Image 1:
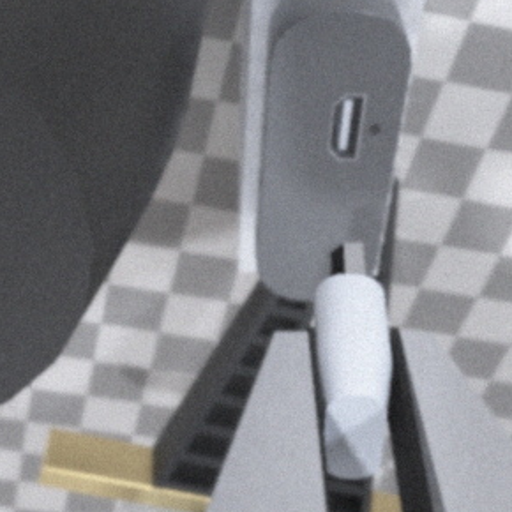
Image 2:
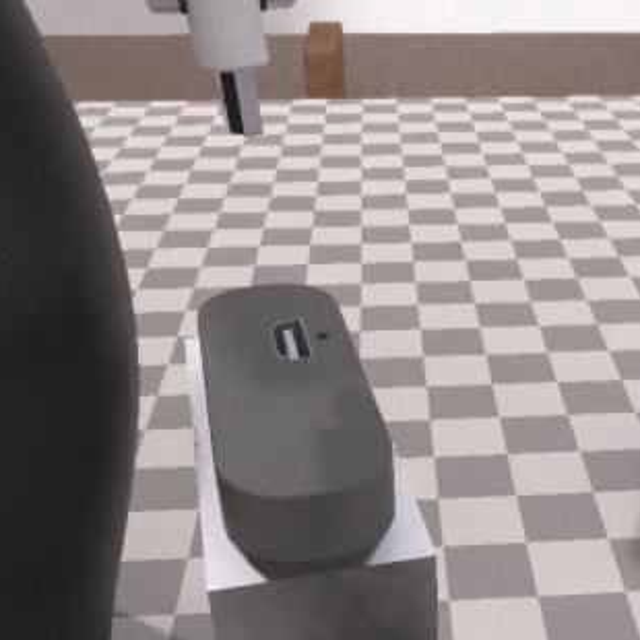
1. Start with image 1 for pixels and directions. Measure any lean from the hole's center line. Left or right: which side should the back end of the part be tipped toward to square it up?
Right

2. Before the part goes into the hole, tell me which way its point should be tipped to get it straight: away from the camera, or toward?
Toward

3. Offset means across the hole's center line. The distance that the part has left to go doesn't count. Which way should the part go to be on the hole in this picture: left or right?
right

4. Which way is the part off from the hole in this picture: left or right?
left
